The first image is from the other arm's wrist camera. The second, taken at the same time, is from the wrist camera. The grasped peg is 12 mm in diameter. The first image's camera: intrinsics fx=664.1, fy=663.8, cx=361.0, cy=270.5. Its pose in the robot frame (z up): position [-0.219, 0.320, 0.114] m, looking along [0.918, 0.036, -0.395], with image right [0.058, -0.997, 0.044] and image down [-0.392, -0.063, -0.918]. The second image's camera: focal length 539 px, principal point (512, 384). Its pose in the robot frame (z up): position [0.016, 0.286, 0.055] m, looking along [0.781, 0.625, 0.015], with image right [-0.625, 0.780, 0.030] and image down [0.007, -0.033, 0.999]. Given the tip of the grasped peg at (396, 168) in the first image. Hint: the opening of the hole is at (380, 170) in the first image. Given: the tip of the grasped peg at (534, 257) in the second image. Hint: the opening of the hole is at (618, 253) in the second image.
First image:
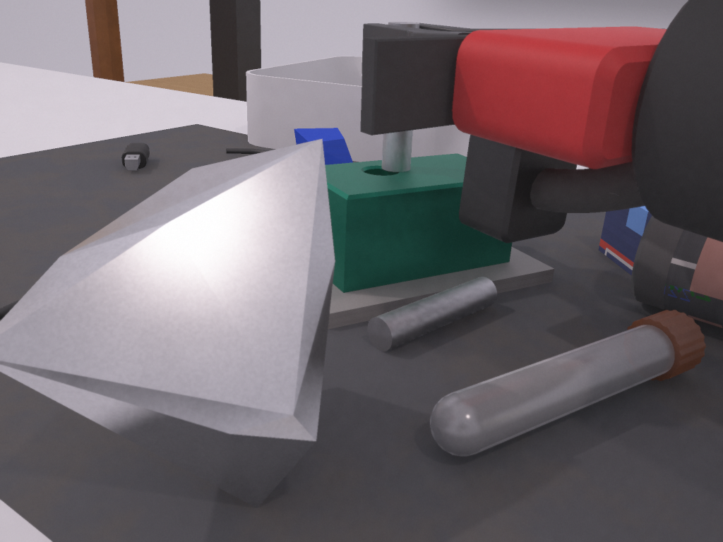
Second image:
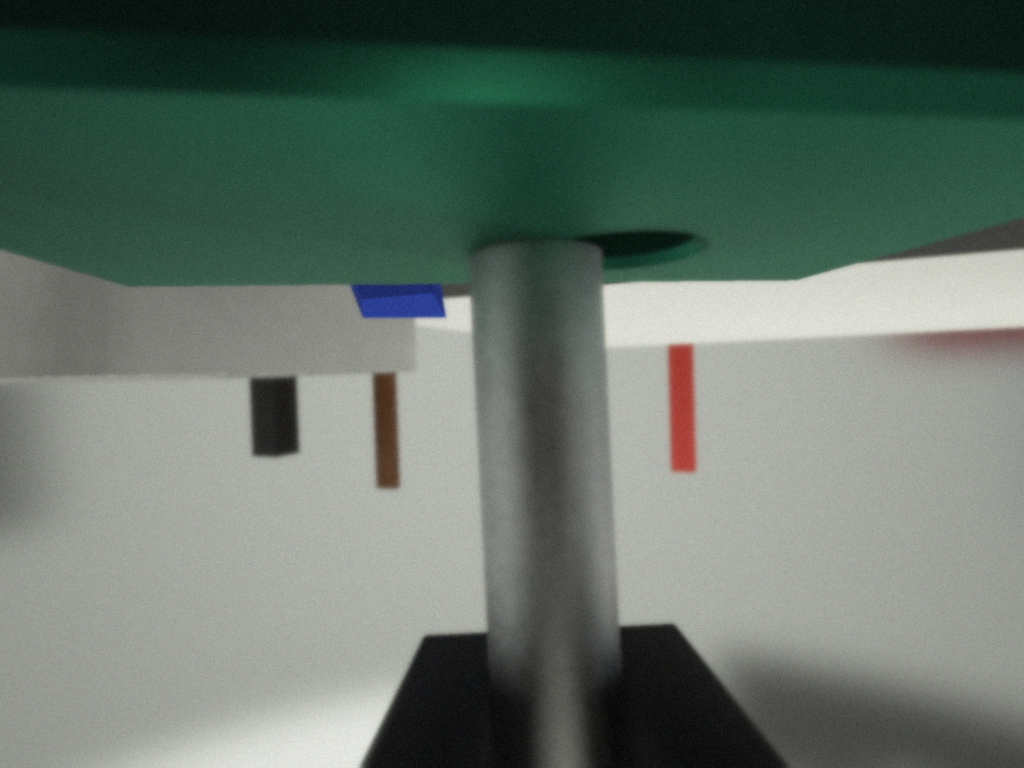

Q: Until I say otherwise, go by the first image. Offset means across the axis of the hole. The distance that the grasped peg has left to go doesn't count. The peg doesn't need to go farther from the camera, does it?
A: No, it doesn't.
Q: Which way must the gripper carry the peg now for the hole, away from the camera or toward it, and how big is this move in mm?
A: Toward the camera, 4.4 mm.
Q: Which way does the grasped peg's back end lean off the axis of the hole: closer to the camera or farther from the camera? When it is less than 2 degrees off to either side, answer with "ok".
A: ok
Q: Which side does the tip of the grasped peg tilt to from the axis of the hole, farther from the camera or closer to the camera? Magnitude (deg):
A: 1 degree farther
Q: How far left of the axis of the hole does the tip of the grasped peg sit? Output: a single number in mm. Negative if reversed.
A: -6.4
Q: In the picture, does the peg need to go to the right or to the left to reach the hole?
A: It needs to go to the left.
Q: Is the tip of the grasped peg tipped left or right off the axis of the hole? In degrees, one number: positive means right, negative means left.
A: +1
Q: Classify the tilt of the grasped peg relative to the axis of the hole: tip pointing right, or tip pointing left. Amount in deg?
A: 1 degree right
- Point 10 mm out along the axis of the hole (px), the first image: (381, 146)
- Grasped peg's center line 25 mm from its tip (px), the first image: (399, 107)
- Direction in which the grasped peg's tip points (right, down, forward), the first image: [-0.03, 0.91, 0.41]
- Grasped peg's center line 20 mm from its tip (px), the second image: (545, 476)
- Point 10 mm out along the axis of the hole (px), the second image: (621, 361)
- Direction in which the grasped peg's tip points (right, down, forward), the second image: [-0.05, -1.00, -0.01]
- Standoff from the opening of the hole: 0.3 mm
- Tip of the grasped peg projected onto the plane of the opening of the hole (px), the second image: (534, 254)
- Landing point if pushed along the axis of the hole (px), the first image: (395, 168)
